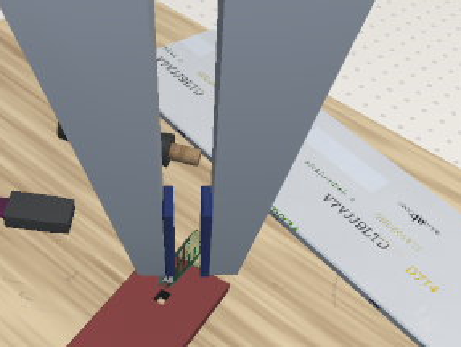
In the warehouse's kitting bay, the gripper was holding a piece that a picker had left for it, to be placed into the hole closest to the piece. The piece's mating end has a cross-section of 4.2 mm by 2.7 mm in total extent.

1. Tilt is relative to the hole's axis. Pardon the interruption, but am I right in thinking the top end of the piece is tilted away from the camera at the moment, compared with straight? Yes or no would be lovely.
No

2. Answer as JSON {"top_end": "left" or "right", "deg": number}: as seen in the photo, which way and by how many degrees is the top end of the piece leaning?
{"top_end": "right", "deg": 13}

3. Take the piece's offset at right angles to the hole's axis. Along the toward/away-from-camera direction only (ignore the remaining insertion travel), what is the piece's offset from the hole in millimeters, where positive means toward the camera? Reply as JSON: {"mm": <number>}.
{"mm": 1.0}

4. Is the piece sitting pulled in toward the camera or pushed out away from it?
Pulled in toward the camera, 1.0 mm.

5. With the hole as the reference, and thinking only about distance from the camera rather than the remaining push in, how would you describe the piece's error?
Closer to the camera than the target

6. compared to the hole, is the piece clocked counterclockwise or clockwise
counterclockwise

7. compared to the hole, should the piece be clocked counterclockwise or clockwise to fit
clockwise
